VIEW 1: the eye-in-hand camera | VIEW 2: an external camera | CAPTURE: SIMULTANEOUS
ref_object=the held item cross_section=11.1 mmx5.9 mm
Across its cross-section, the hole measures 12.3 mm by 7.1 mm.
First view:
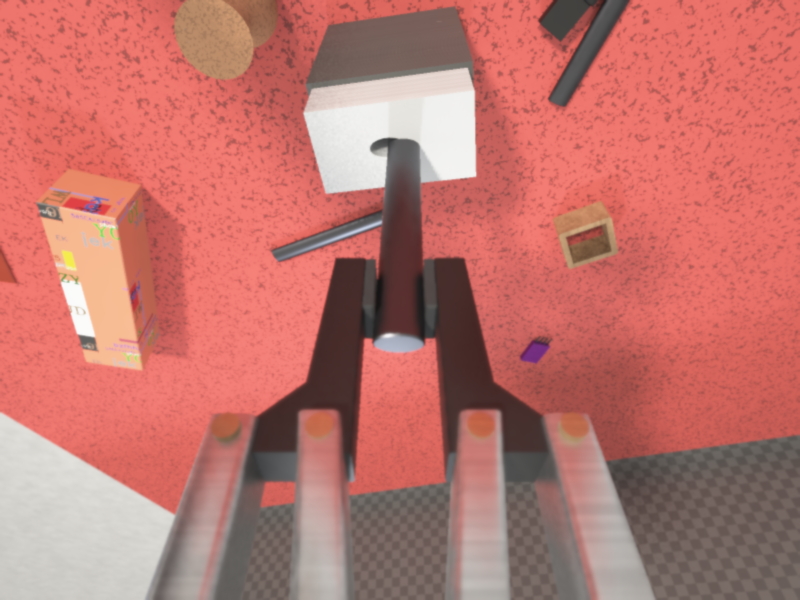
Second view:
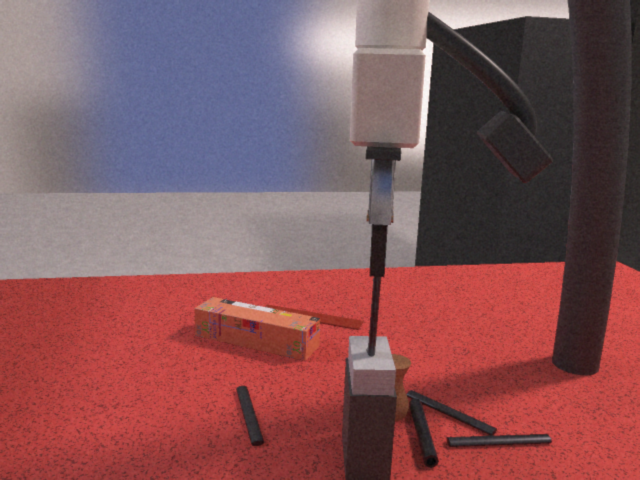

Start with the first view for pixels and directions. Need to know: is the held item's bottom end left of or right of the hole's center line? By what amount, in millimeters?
Right, 5.7 mm
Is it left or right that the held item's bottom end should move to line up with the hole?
Left
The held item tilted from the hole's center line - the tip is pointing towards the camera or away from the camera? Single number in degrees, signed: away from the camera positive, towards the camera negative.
1
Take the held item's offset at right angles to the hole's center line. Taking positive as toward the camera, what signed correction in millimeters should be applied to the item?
-0.8 mm
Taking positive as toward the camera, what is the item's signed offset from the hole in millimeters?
+0.8 mm
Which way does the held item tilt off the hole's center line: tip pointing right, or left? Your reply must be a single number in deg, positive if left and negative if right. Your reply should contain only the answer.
-1
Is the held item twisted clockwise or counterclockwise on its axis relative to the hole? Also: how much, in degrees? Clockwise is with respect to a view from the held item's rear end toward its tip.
Clockwise, 7°
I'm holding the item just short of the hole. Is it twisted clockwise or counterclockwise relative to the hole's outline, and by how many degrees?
Clockwise, 7 degrees.
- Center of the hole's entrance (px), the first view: (387, 147)
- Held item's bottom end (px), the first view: (403, 146)
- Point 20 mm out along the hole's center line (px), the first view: (386, 177)
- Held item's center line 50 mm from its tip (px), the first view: (401, 230)
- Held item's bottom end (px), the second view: (371, 353)
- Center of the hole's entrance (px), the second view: (370, 350)
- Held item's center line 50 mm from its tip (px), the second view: (376, 292)
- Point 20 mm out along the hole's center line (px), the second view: (372, 327)
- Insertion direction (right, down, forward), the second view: [-0.03, 0.96, 0.28]
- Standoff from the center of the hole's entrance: 0.2 mm
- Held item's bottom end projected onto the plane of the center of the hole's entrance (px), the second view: (371, 354)
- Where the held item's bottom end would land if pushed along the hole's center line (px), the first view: (403, 145)
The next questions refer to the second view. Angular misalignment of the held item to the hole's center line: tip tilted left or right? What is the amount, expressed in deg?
Left, 1°
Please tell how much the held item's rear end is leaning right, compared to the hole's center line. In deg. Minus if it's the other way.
1
